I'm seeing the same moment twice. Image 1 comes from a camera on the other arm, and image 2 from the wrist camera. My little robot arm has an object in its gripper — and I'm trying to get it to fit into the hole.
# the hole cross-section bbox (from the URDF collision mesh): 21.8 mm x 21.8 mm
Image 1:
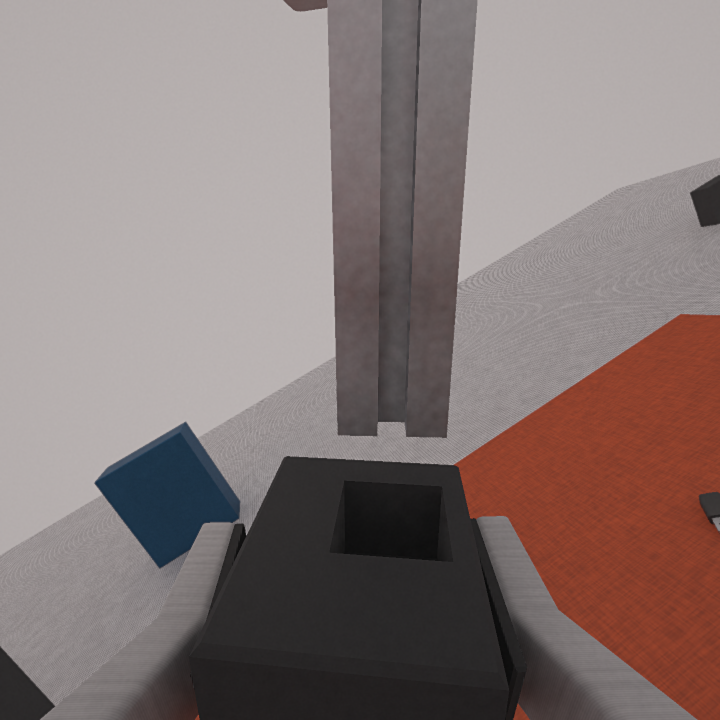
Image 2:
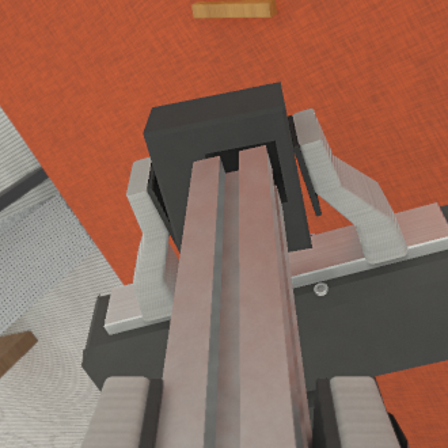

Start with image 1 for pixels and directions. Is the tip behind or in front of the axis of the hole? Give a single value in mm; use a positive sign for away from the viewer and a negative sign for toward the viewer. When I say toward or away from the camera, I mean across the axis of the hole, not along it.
9
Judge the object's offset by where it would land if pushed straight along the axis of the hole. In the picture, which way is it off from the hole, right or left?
left
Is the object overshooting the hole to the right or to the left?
left
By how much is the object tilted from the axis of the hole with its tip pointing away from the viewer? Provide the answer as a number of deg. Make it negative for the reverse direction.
1
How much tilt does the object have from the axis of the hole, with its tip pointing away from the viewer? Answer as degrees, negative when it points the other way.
1
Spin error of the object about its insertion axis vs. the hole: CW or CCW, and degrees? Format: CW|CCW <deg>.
CCW 3
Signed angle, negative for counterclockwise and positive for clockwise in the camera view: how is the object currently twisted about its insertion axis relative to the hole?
-3°
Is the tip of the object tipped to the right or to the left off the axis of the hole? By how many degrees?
0 degrees
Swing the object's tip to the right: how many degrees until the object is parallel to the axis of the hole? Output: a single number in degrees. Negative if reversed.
0
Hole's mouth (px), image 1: (391, 515)
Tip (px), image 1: (390, 411)
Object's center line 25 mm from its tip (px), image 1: (393, 291)
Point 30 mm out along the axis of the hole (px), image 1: (395, 376)
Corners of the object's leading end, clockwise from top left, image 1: (345, 391), (433, 392), (446, 437), (337, 435)
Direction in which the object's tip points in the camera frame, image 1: [0.01, 0.94, 0.33]
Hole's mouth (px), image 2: (246, 178)
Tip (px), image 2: (238, 185)
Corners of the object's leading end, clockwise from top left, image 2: (193, 162), (265, 145), (282, 207), (213, 222)
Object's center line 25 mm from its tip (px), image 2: (238, 238)
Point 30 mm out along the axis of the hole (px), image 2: (248, 233)
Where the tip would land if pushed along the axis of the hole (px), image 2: (238, 154)
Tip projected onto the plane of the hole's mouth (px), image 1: (388, 489)
